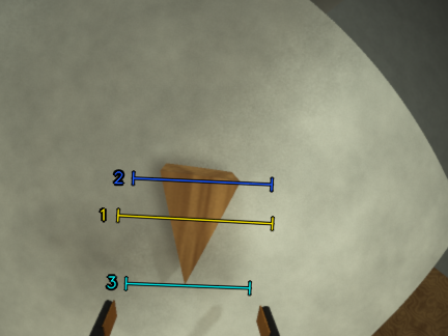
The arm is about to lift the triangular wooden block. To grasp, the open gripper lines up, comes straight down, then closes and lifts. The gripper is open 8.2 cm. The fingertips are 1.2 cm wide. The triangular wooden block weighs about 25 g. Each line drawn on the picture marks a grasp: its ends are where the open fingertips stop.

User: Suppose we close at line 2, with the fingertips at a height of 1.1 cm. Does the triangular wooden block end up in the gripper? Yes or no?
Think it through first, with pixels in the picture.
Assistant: Open fingertips: (133, 178) and (271, 184)
Way in: clear.
The fingers overlap it by 2.0 cm from their tips.
Width at the pads: 3.9 cm
Once gripped, the pads press on it about 5° from head-on.
Weight: about 25 g
Center of mass: (194, 207), 1.7 cm horizontally from the middle of where it's gripped
The pads can hold that.
Answer: Yes
